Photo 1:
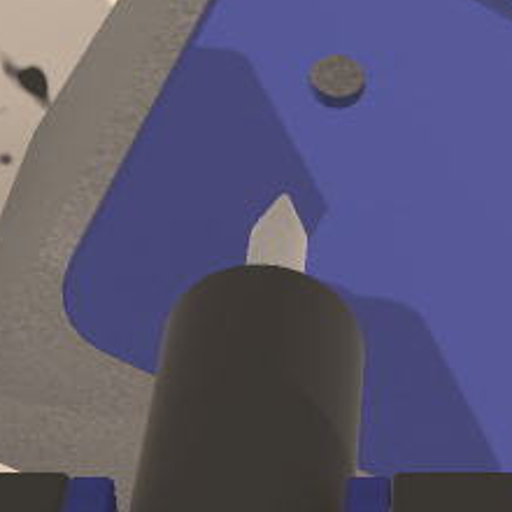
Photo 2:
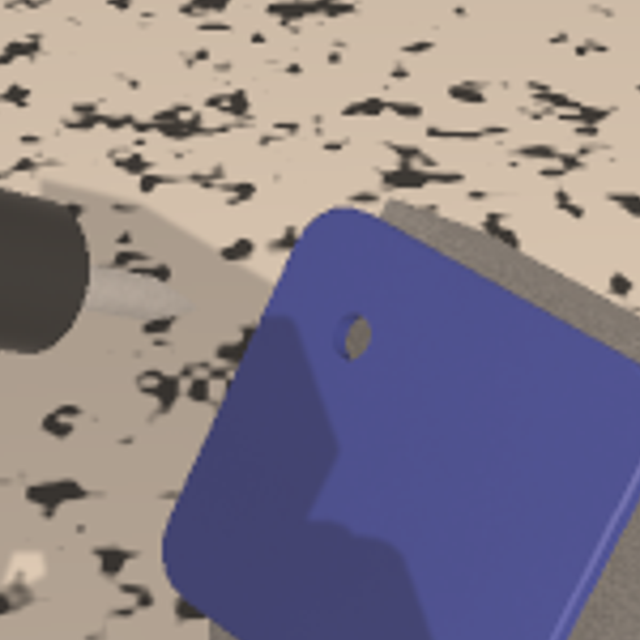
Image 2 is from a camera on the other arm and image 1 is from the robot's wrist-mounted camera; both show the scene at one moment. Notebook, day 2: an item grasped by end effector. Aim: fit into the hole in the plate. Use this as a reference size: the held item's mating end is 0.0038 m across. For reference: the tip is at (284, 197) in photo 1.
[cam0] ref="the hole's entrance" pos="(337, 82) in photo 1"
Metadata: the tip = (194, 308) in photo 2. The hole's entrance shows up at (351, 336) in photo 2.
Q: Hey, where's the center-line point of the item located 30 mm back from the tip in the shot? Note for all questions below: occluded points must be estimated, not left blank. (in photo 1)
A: (249, 459)
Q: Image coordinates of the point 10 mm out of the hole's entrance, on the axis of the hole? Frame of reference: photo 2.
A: (283, 318)
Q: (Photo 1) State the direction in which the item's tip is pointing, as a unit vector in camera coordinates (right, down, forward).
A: [0.00, -0.64, 0.77]
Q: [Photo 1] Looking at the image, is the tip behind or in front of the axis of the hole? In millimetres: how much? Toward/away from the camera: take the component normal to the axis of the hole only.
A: behind, 0.4 mm
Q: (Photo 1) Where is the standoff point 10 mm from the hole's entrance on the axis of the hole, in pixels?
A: (335, 142)
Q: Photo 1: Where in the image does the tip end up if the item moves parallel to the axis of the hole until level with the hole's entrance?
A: (292, 83)
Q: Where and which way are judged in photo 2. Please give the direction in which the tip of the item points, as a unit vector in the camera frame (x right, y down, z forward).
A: [0.63, 0.04, 0.77]
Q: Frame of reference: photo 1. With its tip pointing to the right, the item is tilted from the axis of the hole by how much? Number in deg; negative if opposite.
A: 2
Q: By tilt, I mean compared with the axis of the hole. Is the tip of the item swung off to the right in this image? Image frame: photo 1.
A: Yes.
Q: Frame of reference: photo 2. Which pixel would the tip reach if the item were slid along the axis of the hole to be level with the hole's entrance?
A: (322, 341)
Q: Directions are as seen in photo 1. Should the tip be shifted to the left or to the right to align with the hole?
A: right
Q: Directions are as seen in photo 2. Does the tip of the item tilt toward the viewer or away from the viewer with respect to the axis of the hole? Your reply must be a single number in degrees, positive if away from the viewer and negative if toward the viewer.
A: -1
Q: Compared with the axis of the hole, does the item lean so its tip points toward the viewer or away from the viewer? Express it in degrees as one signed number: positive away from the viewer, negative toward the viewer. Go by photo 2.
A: -1
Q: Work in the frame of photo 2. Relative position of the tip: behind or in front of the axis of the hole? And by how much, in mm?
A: behind, 3.2 mm
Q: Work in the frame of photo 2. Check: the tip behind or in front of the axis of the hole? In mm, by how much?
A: behind, 3.2 mm
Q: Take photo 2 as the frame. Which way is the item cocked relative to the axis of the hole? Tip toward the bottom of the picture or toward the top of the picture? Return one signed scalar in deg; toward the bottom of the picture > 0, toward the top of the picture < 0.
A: -2
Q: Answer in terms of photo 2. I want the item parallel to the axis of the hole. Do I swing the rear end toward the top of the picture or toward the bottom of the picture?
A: up
